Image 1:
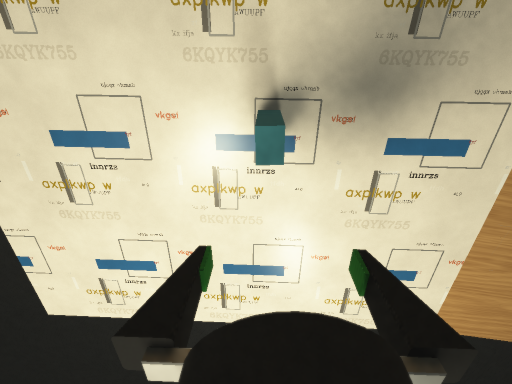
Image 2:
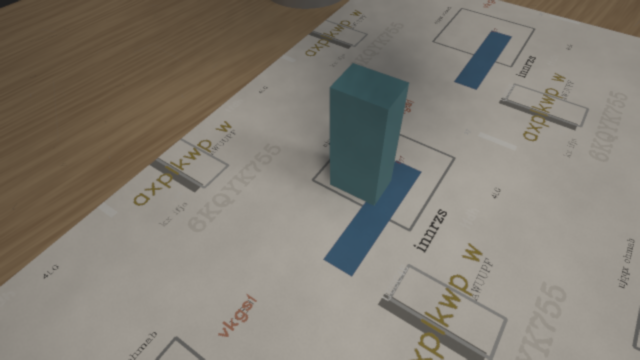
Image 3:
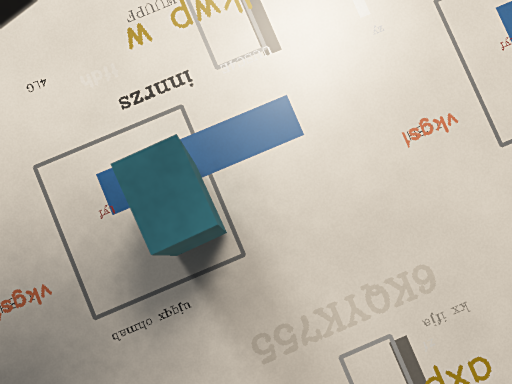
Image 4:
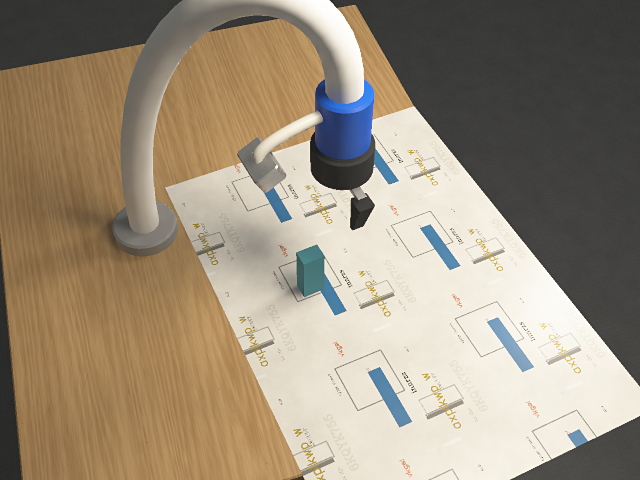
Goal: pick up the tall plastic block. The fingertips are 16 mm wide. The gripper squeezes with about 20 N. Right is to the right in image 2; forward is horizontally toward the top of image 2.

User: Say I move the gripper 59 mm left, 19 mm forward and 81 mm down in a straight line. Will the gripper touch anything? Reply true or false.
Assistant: false
